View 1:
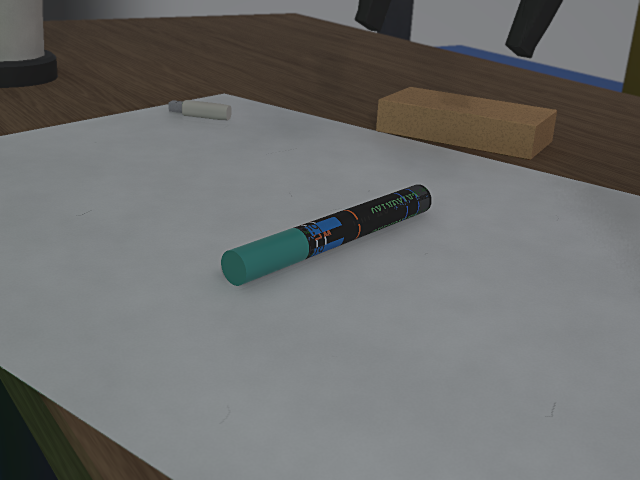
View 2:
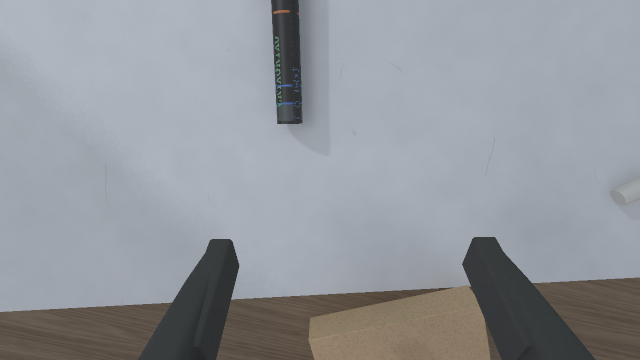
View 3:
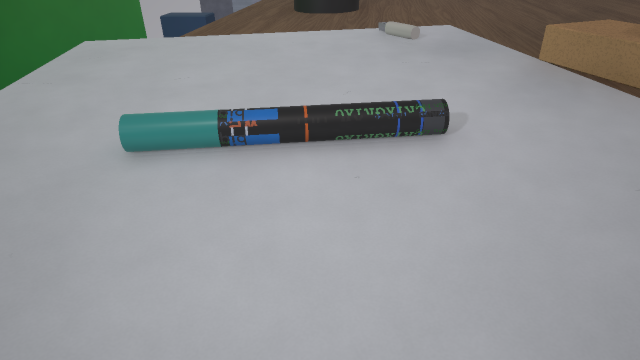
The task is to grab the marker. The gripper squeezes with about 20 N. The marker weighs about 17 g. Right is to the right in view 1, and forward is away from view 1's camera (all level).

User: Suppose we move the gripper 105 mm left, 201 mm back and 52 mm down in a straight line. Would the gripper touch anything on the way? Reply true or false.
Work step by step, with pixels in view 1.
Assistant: Path of the gripper's tip: [437, 38] to [218, 244]
Height above the table: 87 mm to 35 mm
Nothing is in the way.
Answer: false
